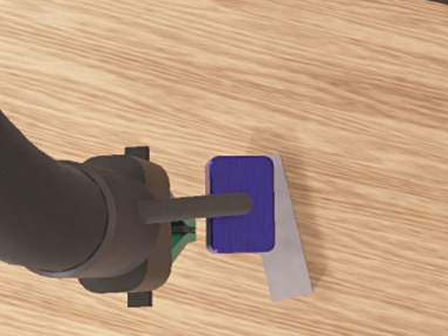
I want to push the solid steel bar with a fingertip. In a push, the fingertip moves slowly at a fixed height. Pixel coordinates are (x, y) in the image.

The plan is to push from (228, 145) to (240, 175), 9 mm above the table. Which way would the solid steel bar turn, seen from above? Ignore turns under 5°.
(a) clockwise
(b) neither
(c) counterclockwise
b
